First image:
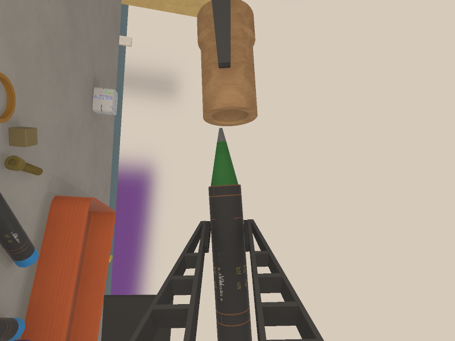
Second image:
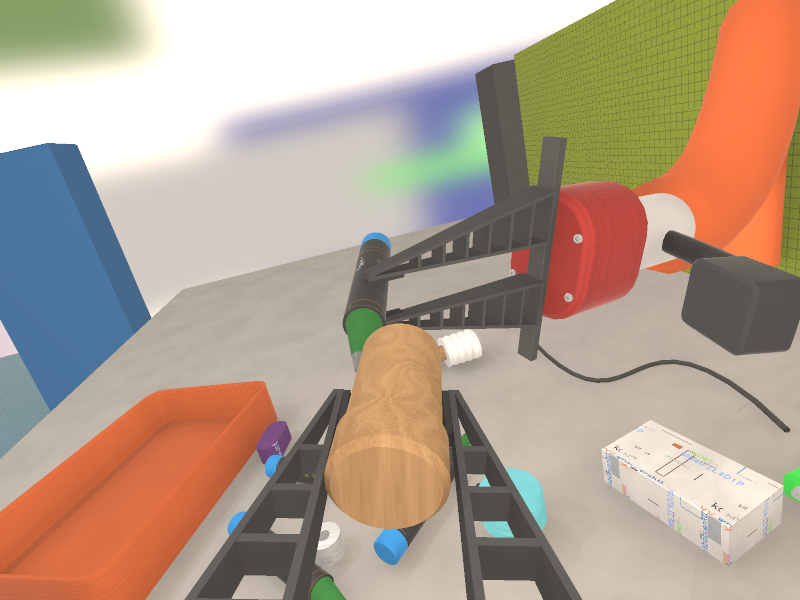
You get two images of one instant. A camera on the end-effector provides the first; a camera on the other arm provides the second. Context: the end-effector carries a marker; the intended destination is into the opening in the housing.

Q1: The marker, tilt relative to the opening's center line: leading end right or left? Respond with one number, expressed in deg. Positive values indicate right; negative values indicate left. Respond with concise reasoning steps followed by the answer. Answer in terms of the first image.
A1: Leading end at [220, 128]
50 mm back along its center line: [226, 217]
If it were straight, that would be at [224, 217]
The difference has a component of 1.9 px right
At about 1.84 px/mm, that's 1.9 / 1.84 = 1.0 mm
Its tail end leans asin(1.0 / 50) = 1° that way, so its leading end points left
Answer: -1
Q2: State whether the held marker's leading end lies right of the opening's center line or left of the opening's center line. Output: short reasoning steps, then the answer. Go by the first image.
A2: Leading end at [220, 128], opening at [230, 117]
Gap along the axis ≈ 0.2 mm
Pushed straight in, it lands at [220, 127]
Its miss has a component of 10.0 px left
Scale that way ≈ 1.86 px/mm
Offset = 10.0 / 1.86 = 5.4 mm
Answer: left
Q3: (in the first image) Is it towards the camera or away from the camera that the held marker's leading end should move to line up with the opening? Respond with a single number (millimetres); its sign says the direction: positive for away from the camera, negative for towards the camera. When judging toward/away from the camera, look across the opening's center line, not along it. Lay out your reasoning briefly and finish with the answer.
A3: The first image: leading end at [220, 128], opening at [230, 117]
The second image: leading end at [356, 370], opening at [401, 358]
Let g be the gap along the axis, d the offset away from the first image's camera, and s the offset to the right in the first image
s ≈ -5.4 mm
In the first image it looks 5.8 mm out along the axis: 0.94 g + 0.35 d + 0.01 s = 5.8
In the second image it looks -15.2 mm across the axis (right is positive): -0.99 d - 0.12 s = -15.2
Solving: g = 0.3 mm, d = 16.0 mm
Answer: -16.0
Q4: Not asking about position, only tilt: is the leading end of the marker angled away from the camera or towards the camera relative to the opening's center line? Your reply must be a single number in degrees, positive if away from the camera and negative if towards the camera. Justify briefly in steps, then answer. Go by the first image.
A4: If it were straight, the marker would be seen about 72° from end-on
It's seen about 75° from end-on
Its tail end leans 75 - 72 = 3° away from the camera, so its leading end points towards the camera
Answer: -3
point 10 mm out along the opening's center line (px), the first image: [231, 136]
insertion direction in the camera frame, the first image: [-0.05, -0.99, 0.16]
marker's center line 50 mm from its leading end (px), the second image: [366, 305]
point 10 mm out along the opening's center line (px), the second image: [402, 343]
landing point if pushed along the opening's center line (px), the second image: [356, 370]
